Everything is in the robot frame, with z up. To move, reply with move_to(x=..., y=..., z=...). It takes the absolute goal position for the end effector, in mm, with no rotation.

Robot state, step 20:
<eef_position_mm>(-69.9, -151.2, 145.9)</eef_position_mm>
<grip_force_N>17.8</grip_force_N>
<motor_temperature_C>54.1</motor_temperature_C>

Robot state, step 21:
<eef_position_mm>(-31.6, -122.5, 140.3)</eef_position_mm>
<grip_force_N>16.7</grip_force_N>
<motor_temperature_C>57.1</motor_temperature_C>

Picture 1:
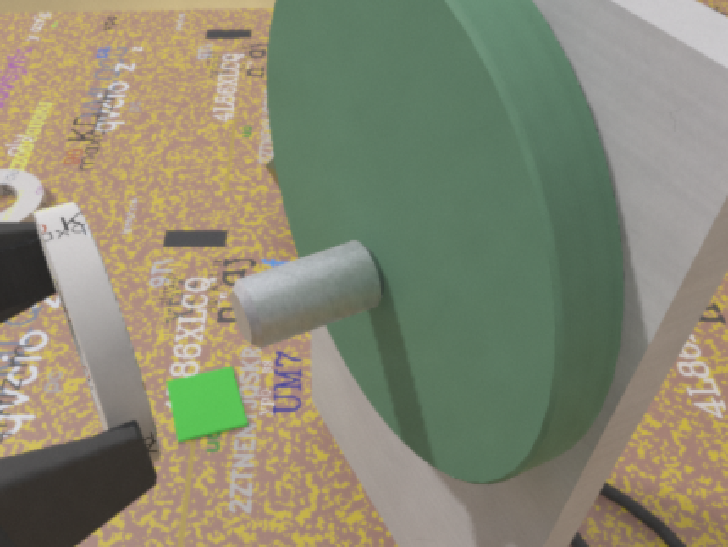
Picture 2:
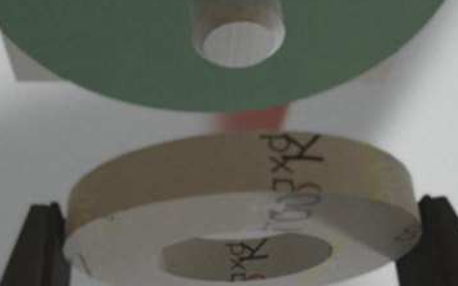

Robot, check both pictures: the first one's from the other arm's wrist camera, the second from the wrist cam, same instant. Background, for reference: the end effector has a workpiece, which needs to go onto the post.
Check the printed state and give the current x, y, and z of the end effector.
(-31.6, -122.5, 140.3)
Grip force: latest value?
16.7 N
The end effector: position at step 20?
(-69.9, -151.2, 145.9)
